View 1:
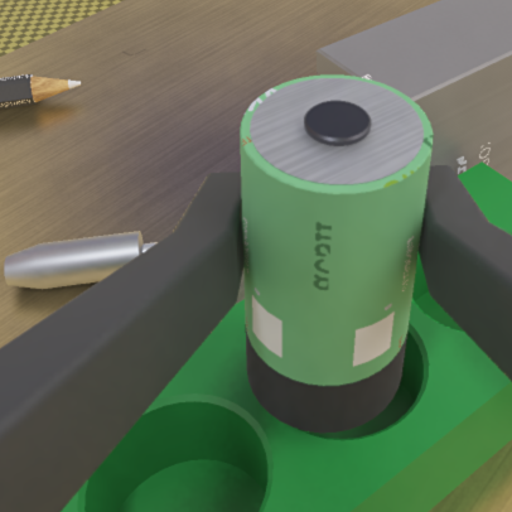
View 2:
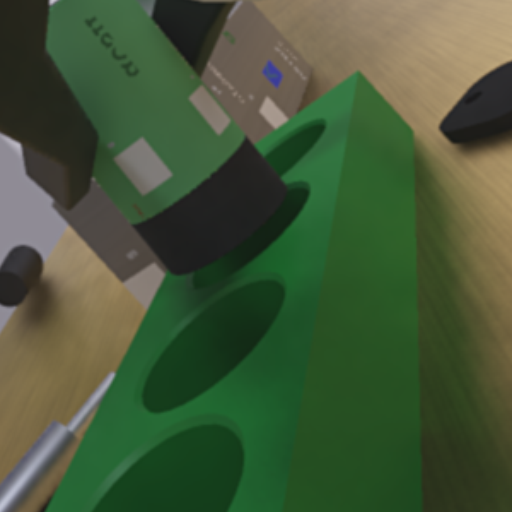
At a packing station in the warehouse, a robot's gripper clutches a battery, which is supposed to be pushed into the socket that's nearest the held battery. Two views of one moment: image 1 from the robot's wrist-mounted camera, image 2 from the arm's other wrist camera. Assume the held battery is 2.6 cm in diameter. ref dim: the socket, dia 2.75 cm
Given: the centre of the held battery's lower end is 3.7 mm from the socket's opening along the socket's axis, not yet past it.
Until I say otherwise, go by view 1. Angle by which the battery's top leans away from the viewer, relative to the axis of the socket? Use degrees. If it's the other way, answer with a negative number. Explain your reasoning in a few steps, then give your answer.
Bottom at (324, 363)
50 mm back along its center line: (337, 126)
If it were straight, that would be at (315, 123)
The difference has a component of 3.4 px toward the viewer
At about 4.41 px/mm, that's 3.4 / 4.41 = 0.8 mm
Its top leans asin(0.8 / 50) = 1° that way, so its bottom points away from the viewer
Answer: -1
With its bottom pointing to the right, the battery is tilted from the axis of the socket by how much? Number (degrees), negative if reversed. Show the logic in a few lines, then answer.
Bottom at (324, 363)
50 mm back along its center line: (337, 126)
If it were straight, that would be at (315, 123)
The difference has a component of 21.4 px to the right
At about 7.41 px/mm, that's 21.4 / 7.41 = 2.9 mm
Its top leans asin(2.9 / 50) = 3° that way, so its bottom points to the left
Answer: -3
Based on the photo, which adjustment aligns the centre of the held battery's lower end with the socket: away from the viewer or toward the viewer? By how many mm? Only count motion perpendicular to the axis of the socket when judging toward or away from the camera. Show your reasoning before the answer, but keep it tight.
View 1: bottom at (324, 363), socket at (345, 363)
View 2: bottom at (228, 230), socket at (245, 234)
Let g be the gap along the axis, d the offset away from view 1's camera, and s the offset to the right in view 1
s ≈ -3.5 mm
In view 1 it looks 0.1 mm out along the axis: 0.61 g + 0.79 d + 0.01 s = 0.1
In view 2 it looks 2.5 mm out along the axis: 0.96 g + 0.25 d + 0.12 s = 2.5
Solving: g = 3.8 mm, d = -2.7 mm
Answer: 2.7 mm away
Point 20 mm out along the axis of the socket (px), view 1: (343, 282)
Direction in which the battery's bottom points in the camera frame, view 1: [-0.06, 0.84, 0.55]
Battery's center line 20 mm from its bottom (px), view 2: (158, 144)
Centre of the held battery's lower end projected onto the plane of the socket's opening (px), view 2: (241, 245)
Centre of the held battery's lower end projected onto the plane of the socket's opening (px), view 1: (325, 377)
